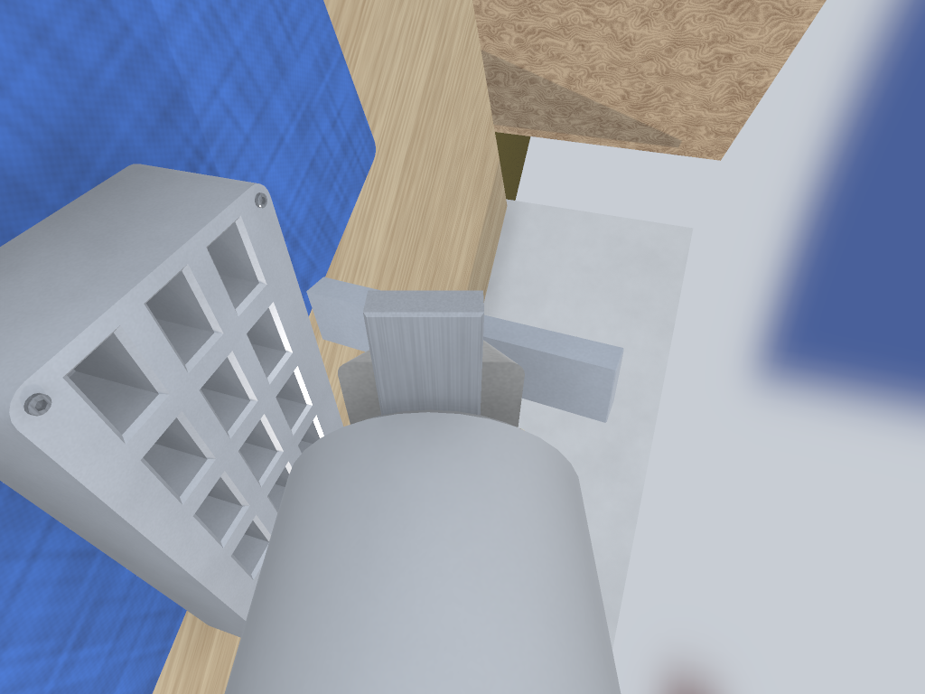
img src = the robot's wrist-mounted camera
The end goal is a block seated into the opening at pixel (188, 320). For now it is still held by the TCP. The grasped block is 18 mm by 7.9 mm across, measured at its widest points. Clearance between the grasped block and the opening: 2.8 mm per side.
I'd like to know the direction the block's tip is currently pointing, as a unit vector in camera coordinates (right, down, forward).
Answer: [-0.90, -0.24, 0.37]
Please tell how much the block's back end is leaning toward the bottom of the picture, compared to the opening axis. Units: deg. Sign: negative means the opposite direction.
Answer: +3
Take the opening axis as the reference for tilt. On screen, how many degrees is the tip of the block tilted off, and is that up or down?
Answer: 3°, up
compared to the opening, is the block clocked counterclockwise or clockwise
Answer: clockwise
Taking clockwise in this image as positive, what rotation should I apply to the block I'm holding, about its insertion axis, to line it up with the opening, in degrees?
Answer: -4°
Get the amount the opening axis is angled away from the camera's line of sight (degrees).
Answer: 50 degrees
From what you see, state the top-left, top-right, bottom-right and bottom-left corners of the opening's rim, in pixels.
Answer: (151, 304), (186, 271), (218, 333), (189, 366)
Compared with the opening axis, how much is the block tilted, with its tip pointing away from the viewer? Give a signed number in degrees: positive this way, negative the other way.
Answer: +10
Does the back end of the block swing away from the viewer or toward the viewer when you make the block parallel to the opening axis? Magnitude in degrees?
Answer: Away, 10 degrees
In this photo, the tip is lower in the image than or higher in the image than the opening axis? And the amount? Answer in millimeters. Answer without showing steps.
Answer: Higher, 11.8 mm
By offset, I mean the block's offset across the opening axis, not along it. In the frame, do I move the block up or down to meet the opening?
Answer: down
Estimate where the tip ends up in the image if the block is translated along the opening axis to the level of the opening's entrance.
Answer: (241, 291)
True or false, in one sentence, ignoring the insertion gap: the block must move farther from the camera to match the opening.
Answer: False, it must not move farther from the camera.
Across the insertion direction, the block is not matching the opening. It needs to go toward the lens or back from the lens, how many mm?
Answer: Toward the lens, 19.0 mm.
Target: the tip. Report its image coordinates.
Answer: (322, 308)
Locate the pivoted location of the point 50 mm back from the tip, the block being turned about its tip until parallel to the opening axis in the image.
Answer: (481, 342)
